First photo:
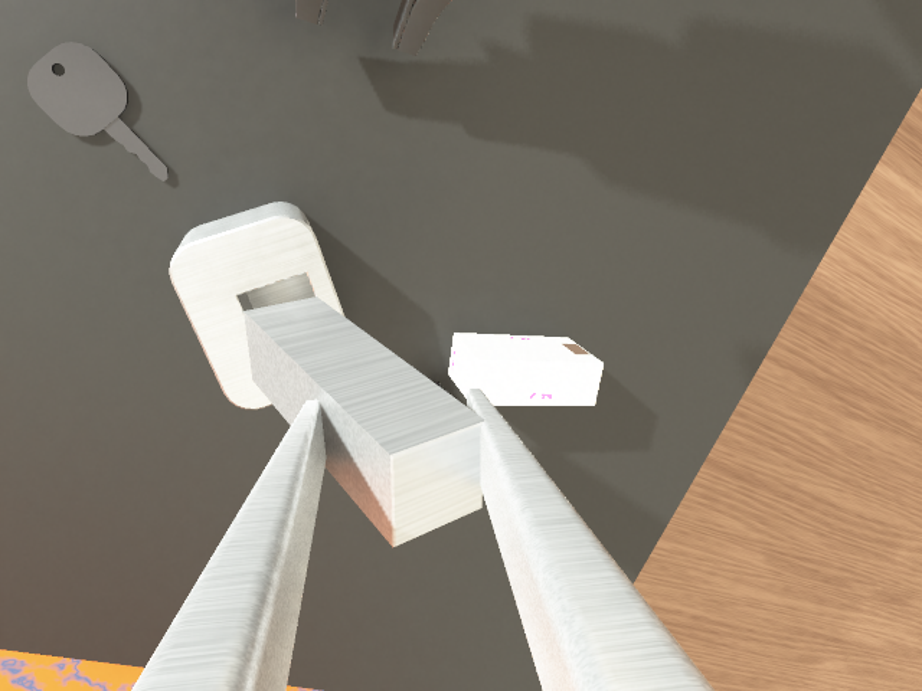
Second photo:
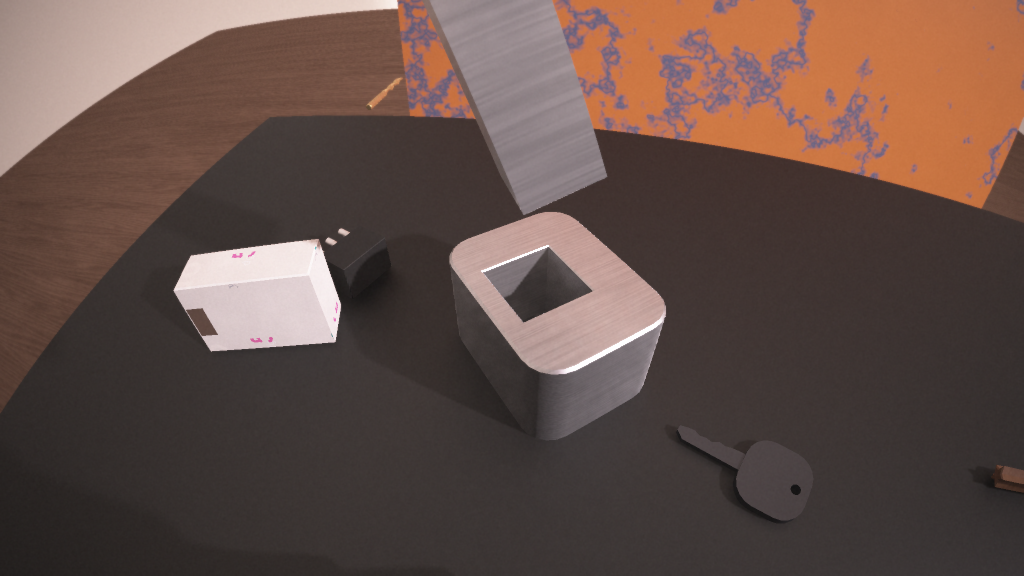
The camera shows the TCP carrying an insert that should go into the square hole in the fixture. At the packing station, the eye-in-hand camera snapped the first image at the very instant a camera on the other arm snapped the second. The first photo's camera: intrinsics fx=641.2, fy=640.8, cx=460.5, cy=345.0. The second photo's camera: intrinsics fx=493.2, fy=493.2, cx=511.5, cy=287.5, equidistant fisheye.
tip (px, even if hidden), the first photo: (284, 337)
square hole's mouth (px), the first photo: (284, 316)
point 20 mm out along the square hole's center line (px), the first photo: (287, 333)
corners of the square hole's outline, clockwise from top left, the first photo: (236, 295), (306, 272), (330, 335), (263, 359)
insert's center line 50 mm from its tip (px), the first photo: (360, 408)
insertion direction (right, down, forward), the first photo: [-0.29, -0.32, 0.90]
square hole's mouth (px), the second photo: (537, 280)
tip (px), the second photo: (551, 177)
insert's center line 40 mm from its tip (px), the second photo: (496, 33)
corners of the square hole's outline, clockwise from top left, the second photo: (482, 271), (548, 245), (593, 290), (523, 321)
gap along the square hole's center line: 41.1 mm
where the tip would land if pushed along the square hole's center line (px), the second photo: (545, 291)
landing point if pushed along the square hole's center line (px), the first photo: (280, 301)
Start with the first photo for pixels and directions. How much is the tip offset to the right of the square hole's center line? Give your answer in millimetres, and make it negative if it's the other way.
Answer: -1.0
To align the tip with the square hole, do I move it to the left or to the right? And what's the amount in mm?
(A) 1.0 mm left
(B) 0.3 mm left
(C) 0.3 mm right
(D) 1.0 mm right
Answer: D
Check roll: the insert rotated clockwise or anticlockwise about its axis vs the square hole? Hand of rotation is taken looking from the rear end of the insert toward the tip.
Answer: clockwise
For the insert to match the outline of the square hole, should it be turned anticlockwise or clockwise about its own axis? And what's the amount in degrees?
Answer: anticlockwise, 14°
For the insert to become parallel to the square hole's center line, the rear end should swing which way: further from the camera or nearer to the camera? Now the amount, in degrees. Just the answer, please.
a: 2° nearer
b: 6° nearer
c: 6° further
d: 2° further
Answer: b
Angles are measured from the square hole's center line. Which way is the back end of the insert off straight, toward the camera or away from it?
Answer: Away from the camera, by 6°.
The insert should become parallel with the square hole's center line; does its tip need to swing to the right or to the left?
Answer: right
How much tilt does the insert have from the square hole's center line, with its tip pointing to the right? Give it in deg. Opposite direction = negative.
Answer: -18
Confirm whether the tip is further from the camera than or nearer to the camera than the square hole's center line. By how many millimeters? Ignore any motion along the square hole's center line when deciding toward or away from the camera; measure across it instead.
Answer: nearer, 5.6 mm
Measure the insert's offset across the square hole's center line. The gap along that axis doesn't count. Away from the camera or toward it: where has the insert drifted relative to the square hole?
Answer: Toward it
